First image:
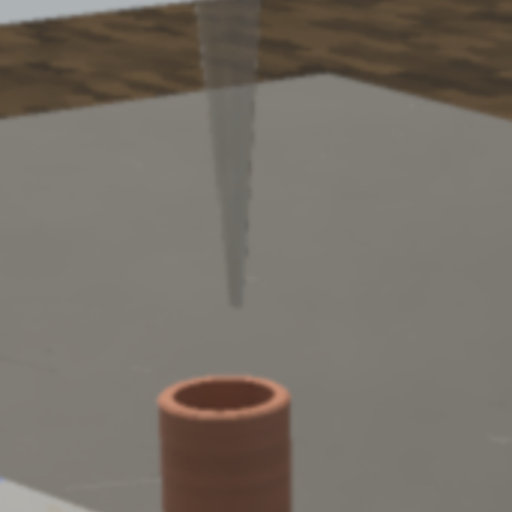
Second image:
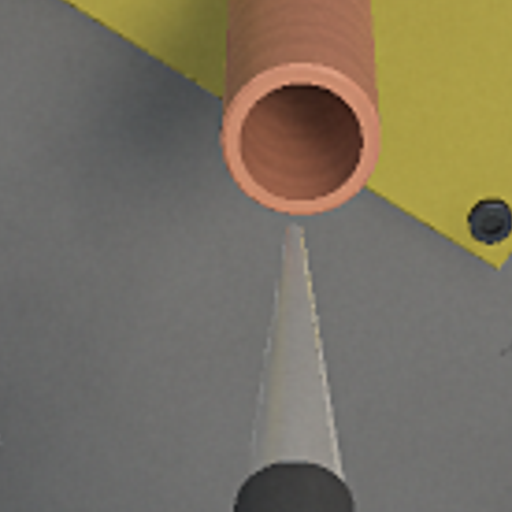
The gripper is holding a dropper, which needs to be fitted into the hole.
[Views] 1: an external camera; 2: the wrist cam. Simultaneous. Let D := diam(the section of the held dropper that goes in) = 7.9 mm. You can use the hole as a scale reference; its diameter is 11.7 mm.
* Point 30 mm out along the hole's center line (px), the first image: (215, 137)
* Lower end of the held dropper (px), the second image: (293, 232)
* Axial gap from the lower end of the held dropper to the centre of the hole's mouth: 11.3 mm
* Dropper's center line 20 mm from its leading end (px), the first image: (231, 129)
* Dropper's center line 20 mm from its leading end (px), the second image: (293, 354)
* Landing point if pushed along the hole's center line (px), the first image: (239, 401)
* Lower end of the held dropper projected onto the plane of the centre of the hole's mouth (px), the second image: (293, 172)
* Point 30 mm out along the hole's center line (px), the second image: (302, 315)
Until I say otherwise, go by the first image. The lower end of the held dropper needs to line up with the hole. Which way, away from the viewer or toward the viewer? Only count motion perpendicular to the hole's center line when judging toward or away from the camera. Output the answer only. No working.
Away
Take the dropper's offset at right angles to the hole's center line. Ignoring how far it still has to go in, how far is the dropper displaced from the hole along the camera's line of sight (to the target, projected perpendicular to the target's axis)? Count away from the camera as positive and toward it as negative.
-2.4 mm
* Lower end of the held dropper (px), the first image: (236, 305)
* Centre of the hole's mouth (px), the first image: (223, 395)
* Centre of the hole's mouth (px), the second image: (301, 143)
